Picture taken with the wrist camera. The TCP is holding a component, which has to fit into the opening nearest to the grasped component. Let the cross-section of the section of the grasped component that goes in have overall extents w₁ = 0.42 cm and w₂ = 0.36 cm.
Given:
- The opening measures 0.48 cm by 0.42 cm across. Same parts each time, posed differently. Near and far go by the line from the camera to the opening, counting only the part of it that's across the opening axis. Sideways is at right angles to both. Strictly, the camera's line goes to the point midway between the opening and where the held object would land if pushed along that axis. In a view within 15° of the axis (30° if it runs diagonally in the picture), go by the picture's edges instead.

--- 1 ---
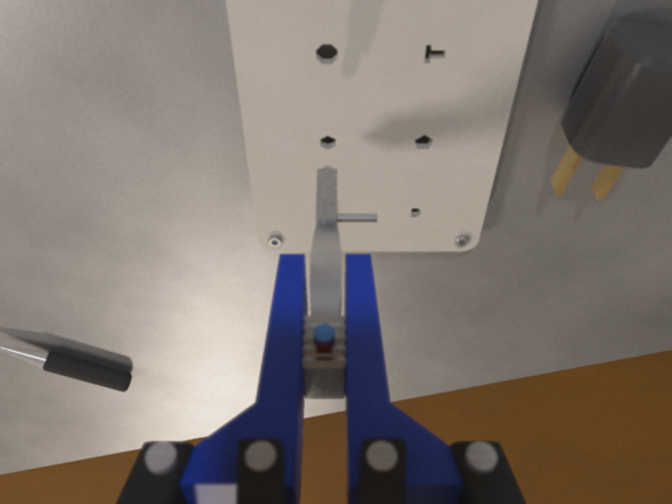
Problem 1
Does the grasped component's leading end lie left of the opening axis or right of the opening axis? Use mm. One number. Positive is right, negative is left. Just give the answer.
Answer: 0.0
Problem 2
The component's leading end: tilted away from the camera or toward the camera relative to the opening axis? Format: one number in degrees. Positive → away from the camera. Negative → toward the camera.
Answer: 0
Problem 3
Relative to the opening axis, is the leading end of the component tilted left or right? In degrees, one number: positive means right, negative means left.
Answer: 0
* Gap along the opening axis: 12.0 mm

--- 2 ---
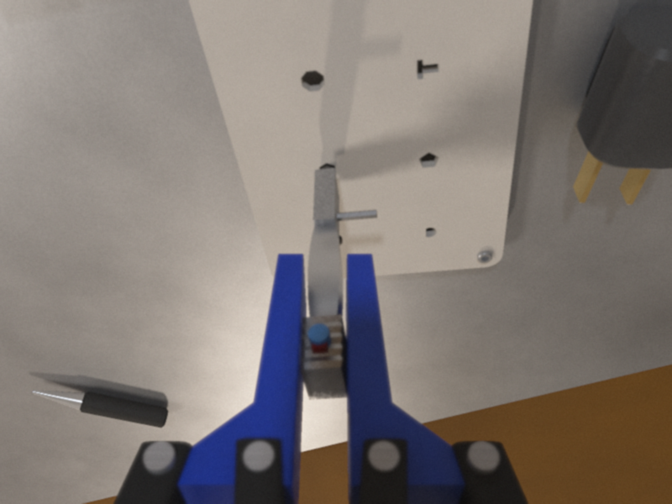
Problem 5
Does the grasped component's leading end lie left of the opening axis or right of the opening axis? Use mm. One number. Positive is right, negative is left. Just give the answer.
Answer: 0.0
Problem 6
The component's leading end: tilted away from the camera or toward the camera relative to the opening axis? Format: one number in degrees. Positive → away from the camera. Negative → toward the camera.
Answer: 0
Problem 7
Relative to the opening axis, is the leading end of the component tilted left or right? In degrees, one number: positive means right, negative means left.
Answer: 0
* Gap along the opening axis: 0.2 mm

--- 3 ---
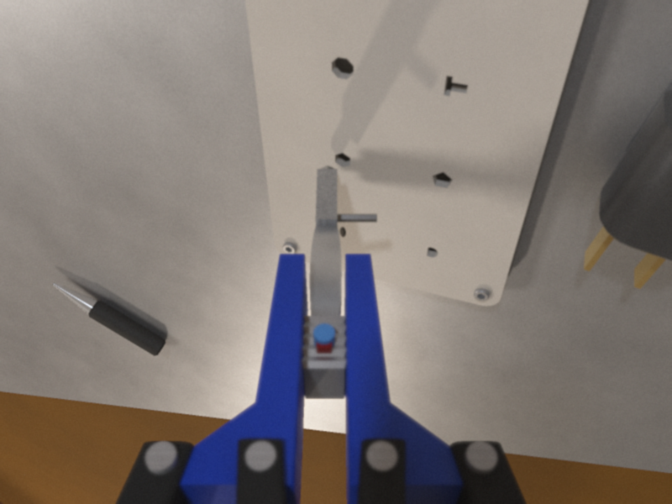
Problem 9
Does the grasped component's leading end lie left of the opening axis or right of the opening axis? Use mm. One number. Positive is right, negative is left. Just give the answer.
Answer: -2.2
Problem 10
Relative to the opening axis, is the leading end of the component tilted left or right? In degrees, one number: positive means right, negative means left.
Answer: -17
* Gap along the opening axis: 3.1 mm

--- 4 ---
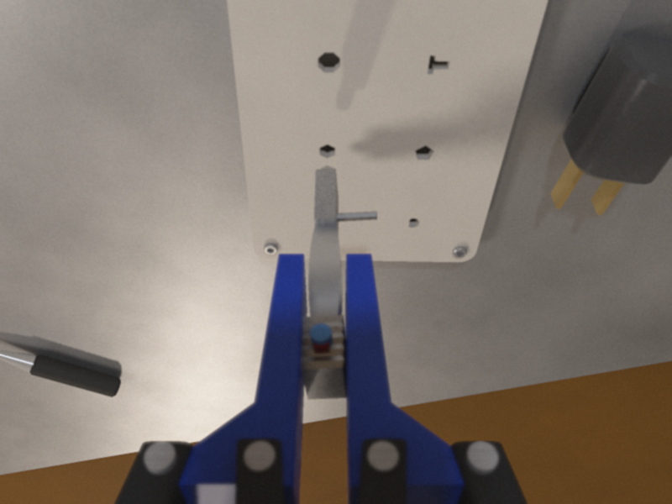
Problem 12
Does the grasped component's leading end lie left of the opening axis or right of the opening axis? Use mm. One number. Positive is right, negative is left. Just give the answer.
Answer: +0.1
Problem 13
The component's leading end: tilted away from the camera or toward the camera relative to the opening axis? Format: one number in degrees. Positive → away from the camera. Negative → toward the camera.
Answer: 0
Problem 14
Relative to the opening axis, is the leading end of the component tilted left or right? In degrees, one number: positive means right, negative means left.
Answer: 0
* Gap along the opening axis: 8.2 mm

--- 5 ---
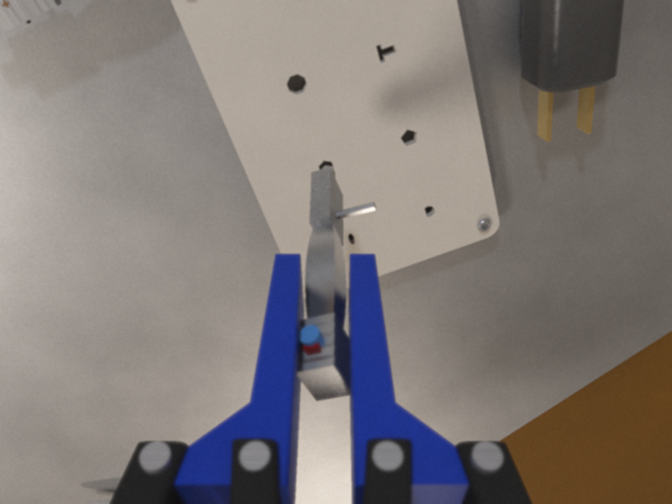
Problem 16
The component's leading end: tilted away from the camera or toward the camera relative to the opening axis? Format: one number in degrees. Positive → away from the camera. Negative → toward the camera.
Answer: -13
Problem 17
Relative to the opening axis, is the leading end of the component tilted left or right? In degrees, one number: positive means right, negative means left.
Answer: +13
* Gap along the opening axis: 21.8 mm

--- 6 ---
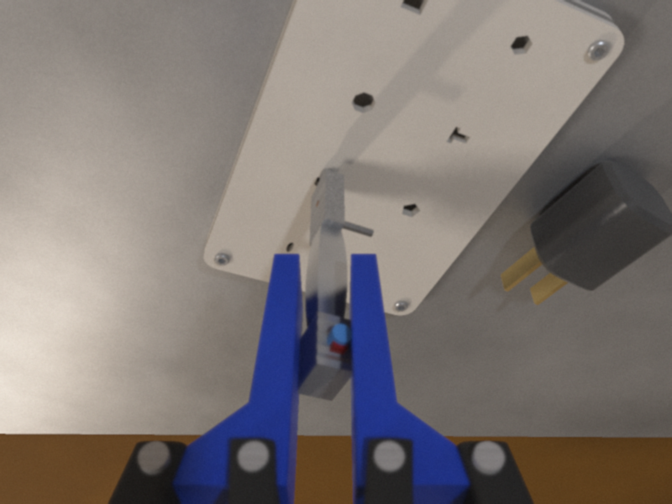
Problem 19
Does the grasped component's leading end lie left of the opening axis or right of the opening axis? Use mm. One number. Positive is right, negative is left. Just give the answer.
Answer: +1.3
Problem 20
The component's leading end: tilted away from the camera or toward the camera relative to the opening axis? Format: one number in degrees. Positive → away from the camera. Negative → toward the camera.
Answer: 0
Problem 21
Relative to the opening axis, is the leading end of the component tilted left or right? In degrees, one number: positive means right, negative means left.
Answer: 0
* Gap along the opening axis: 0.2 mm

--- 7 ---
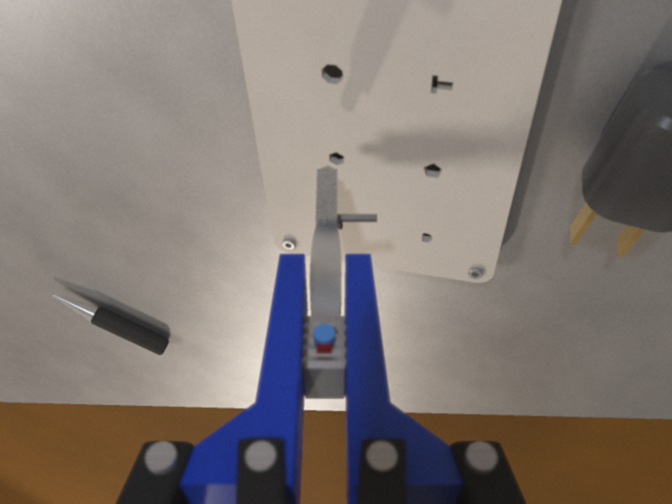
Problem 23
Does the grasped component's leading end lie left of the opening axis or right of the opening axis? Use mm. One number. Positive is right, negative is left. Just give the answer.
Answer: -1.2
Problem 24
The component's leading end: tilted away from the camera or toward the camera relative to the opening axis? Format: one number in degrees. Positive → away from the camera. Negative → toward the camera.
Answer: +6
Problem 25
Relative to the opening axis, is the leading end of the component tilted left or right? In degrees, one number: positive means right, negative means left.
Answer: -12
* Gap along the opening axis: 8.3 mm

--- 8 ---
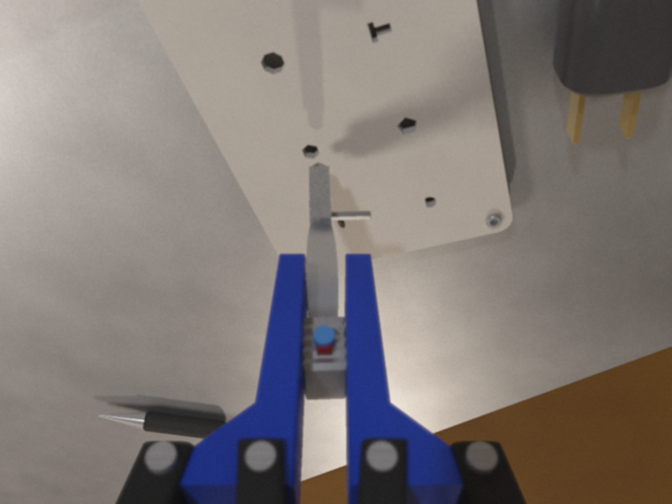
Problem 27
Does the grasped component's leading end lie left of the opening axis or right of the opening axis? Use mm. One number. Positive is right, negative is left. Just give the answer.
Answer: +2.4
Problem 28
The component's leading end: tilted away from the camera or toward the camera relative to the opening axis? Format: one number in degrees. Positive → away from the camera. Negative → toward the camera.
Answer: -4
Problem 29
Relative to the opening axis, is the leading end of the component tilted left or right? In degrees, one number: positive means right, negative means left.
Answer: -3
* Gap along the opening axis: 5.5 mm
